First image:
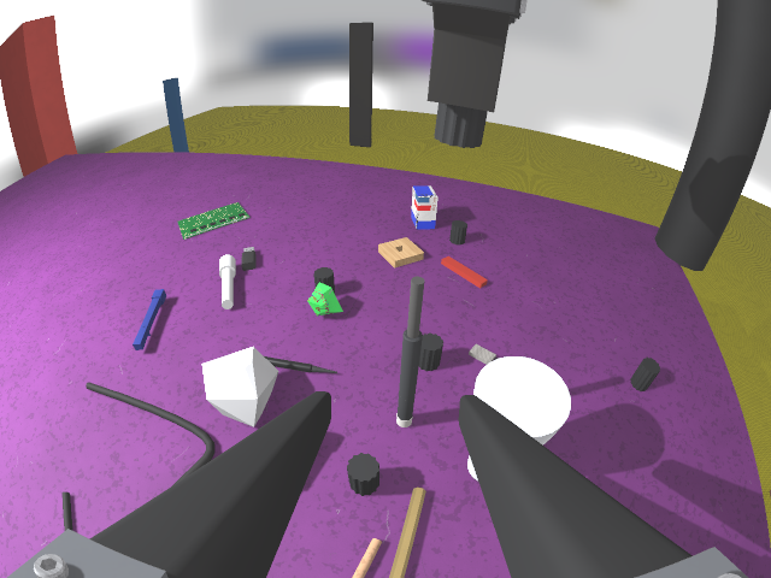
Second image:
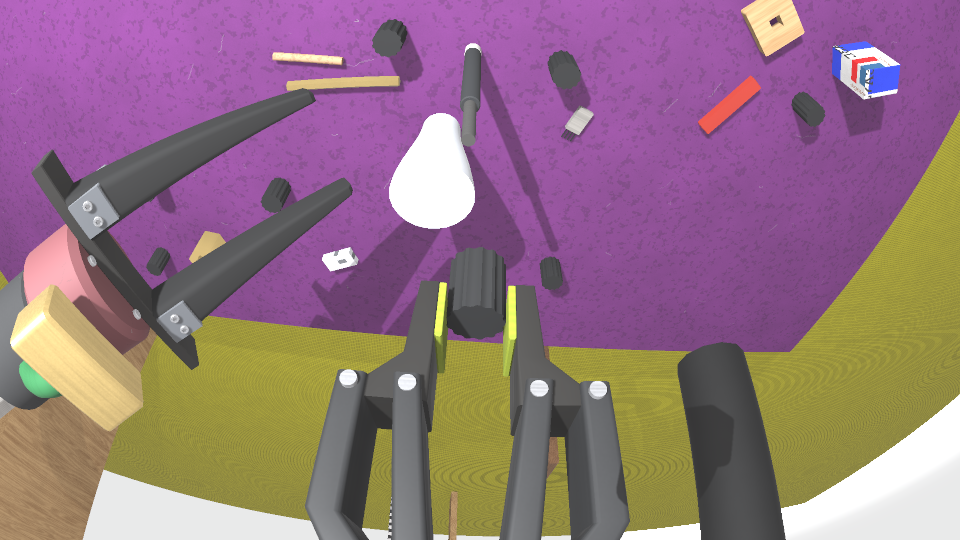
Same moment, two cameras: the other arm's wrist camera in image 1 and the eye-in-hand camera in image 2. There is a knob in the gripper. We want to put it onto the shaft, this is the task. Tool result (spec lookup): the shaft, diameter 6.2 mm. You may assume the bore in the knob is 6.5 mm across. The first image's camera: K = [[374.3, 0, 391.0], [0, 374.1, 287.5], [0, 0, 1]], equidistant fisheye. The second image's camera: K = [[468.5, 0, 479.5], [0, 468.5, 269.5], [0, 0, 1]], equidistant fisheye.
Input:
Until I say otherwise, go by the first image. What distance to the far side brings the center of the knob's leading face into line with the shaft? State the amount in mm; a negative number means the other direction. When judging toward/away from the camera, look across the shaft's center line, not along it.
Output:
-4.0

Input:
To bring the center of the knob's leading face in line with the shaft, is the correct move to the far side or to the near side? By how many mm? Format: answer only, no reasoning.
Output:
near side, 4.0 mm

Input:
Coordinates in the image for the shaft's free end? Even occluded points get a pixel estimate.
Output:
[417, 280]

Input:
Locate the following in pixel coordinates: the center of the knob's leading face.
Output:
[457, 140]

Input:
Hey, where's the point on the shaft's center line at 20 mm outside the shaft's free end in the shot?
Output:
[421, 242]

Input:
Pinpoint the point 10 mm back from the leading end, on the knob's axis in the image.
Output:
[461, 115]

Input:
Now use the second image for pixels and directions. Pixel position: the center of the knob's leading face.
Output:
[478, 265]

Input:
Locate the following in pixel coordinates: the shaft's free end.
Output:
[468, 140]

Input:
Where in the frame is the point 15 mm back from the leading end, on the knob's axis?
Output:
[476, 301]

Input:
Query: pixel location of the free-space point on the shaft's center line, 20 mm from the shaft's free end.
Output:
[467, 165]

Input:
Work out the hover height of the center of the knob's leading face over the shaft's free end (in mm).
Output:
64.9 mm

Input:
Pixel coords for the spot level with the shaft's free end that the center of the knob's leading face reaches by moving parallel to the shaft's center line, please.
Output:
[479, 160]

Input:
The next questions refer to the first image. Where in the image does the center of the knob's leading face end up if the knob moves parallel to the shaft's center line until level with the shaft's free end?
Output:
[441, 278]

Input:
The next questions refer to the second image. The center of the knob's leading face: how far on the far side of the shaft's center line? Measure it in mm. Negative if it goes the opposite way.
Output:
10.3

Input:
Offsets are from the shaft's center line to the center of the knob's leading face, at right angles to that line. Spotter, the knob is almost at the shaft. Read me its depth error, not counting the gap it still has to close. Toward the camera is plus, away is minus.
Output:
-10.3 mm

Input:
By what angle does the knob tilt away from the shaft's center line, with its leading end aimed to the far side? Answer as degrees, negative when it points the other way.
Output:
-3

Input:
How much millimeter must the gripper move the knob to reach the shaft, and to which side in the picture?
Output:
5.1 mm to the left

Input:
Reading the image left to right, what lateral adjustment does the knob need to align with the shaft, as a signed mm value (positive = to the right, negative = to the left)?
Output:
-5.1 mm
